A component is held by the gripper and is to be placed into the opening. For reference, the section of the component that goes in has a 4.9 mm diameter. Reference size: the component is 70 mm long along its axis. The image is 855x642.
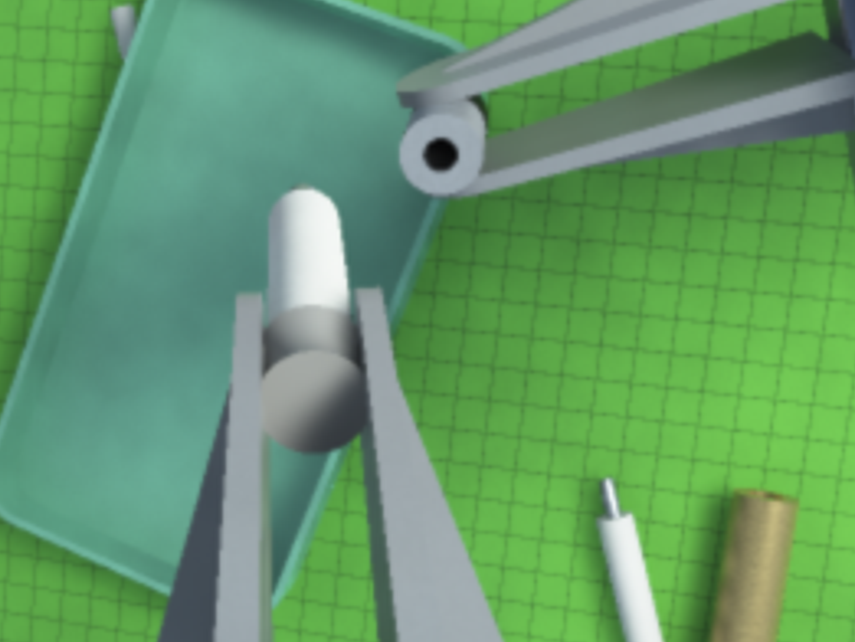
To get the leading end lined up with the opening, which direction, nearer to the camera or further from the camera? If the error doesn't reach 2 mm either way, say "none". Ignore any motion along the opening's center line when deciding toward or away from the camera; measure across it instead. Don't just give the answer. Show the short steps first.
Leading end at [302, 198], opening at [440, 155]
Gap along the axis ≈ 2.2 mm
Pushed straight in, it lands at [304, 193]
Its miss has a component of 84.6 px further from the camera
Scale that way ≈ 6.11 px/mm
Offset = 84.6 / 6.11 = 13.8 mm
Answer: Nearer
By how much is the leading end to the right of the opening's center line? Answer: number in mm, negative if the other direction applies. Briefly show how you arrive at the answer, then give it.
Leading end at [302, 198], opening at [440, 155]
Gap along the axis ≈ 2.2 mm
Pushed straight in, it lands at [304, 193]
Its miss has a component of 113.7 px to the left
Scale that way ≈ 6.32 px/mm
Offset = 113.7 / 6.32 = 18.0 mm
Answer: -18.0
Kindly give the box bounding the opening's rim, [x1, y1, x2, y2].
[423, 137, 458, 172]
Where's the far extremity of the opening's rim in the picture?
[434, 171]
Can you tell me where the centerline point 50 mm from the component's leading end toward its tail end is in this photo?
[309, 328]
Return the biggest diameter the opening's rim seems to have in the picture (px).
36 px
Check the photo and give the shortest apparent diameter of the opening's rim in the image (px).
34 px
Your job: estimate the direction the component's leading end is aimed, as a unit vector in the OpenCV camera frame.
[0.00, -0.45, 0.89]
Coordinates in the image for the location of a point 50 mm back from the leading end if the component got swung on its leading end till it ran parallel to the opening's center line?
[237, 323]
